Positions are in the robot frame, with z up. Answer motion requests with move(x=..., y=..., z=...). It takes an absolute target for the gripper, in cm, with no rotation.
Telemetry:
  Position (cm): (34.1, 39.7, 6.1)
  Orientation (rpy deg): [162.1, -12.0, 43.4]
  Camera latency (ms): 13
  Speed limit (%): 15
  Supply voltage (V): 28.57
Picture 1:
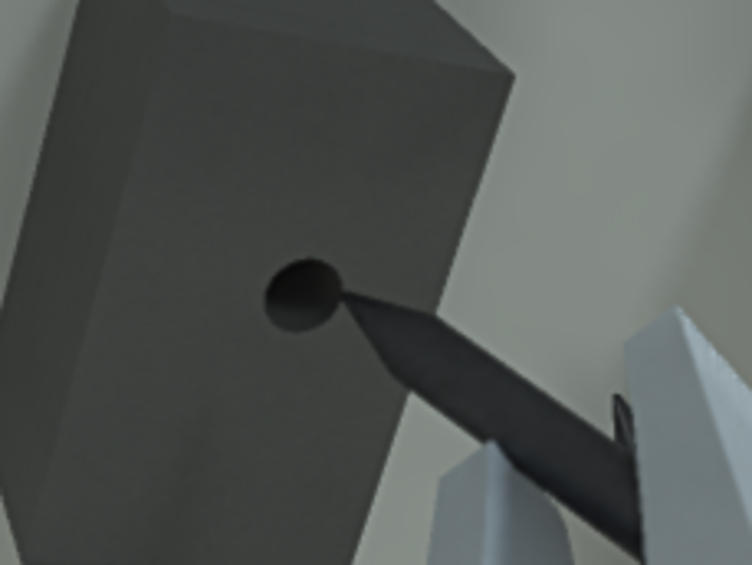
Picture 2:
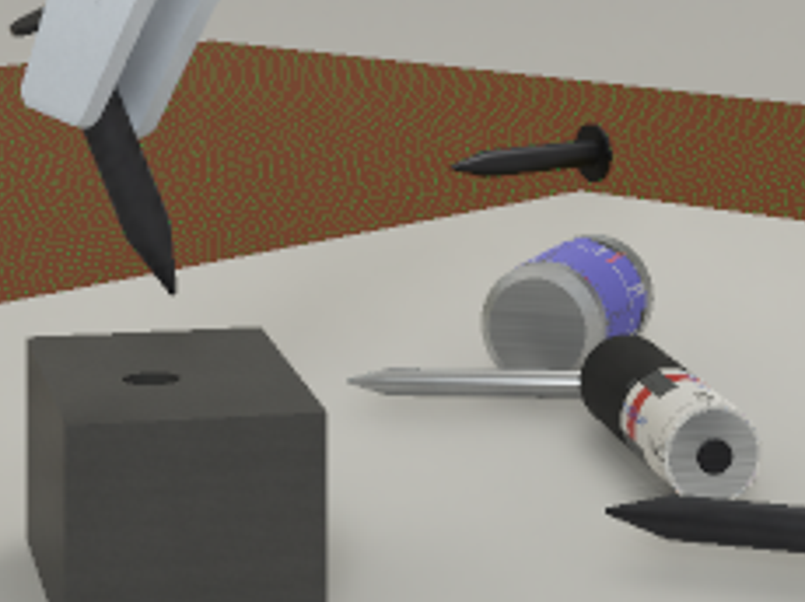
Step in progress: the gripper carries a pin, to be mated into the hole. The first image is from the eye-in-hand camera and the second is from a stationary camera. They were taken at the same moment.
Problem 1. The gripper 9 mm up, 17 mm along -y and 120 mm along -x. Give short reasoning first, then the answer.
Now at (34.1, 39.7, 6.1)
Move by (-12.0, -1.7, 0.9)
x: 34.1 - 12.0 = 22.1
y: 39.7 - 1.7 = 38.0
z: 6.1 + 0.9 = 7.0
Final answer: move(x=22.1, y=38.0, z=7.0)
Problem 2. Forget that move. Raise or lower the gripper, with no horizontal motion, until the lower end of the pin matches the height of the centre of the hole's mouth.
move(x=34.1, y=39.7, z=4.9)
